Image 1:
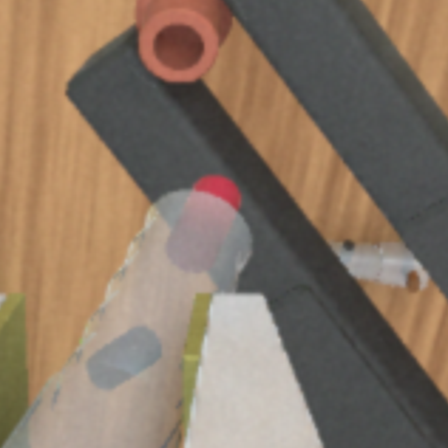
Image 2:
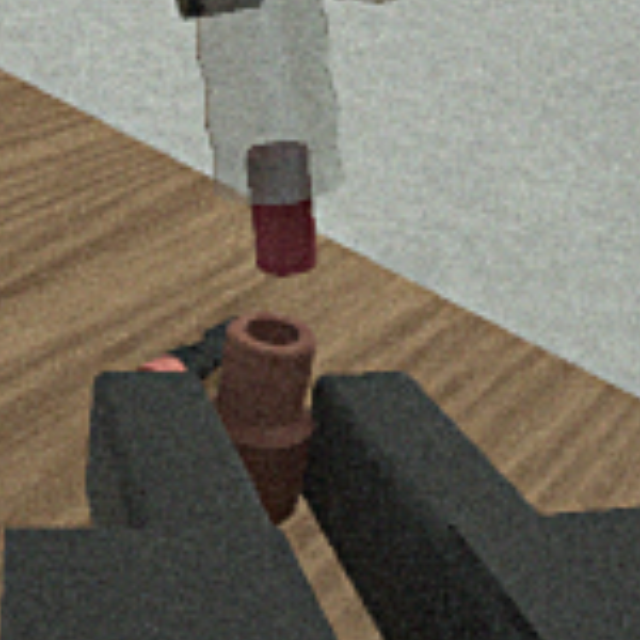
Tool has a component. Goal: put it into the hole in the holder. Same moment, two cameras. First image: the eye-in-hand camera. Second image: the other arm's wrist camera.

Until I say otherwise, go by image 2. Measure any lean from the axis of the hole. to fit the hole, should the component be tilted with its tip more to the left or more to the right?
left
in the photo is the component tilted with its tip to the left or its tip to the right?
right
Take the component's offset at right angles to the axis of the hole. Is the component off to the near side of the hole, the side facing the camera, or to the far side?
near
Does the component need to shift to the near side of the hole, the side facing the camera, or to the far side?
far
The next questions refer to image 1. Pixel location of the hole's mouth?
x=178, y=47
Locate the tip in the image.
x=217, y=195
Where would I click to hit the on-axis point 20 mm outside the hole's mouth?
x=166, y=116
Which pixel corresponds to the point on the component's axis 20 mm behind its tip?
x=168, y=298
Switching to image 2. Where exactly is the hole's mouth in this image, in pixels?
x=273, y=331
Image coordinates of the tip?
x=287, y=264
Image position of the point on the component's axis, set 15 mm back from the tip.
x=271, y=114
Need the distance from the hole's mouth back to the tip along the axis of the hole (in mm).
14.4
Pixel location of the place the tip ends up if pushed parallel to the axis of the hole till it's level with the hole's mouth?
x=265, y=393
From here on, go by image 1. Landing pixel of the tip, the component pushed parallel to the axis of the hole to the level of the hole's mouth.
x=221, y=140
